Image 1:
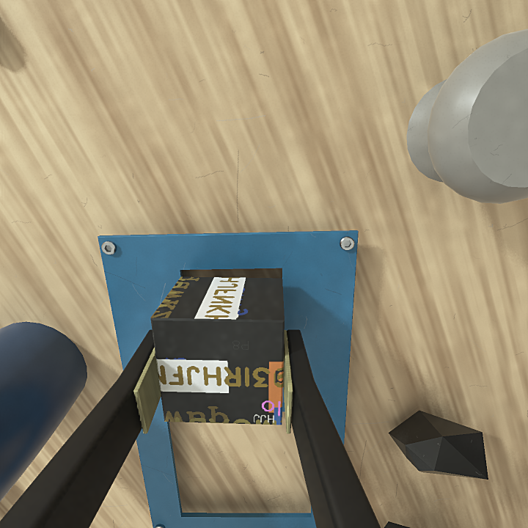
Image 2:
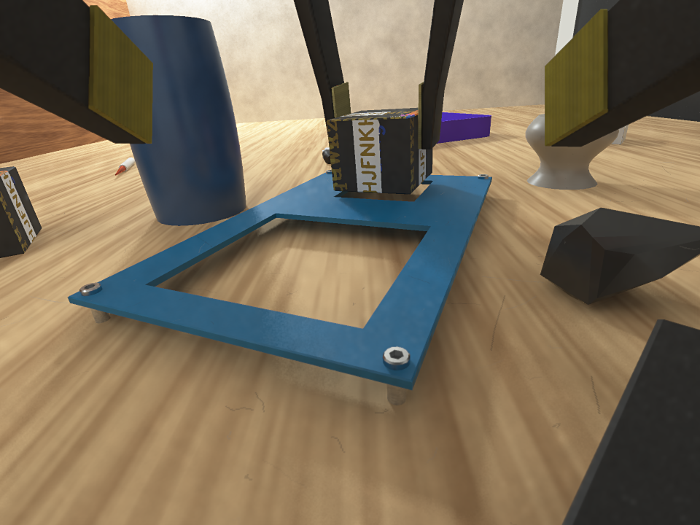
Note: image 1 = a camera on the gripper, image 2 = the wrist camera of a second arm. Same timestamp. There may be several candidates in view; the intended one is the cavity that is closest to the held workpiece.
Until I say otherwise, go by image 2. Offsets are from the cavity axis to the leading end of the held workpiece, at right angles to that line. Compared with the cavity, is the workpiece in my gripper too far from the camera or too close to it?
It's too close to the camera.
